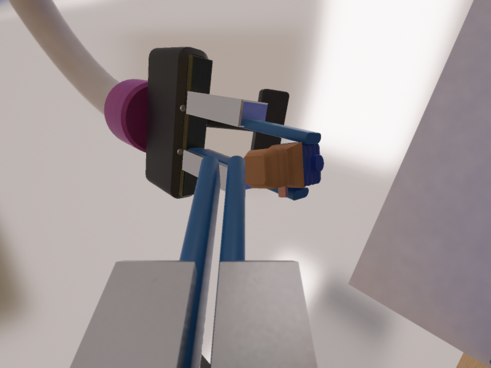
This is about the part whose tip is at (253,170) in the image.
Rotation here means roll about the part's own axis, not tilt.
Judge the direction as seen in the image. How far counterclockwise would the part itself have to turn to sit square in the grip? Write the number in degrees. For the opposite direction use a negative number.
-18

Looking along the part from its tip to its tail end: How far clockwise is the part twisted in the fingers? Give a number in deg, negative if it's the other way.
-18

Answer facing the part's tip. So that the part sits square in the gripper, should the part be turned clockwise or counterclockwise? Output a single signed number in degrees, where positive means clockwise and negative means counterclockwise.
+18
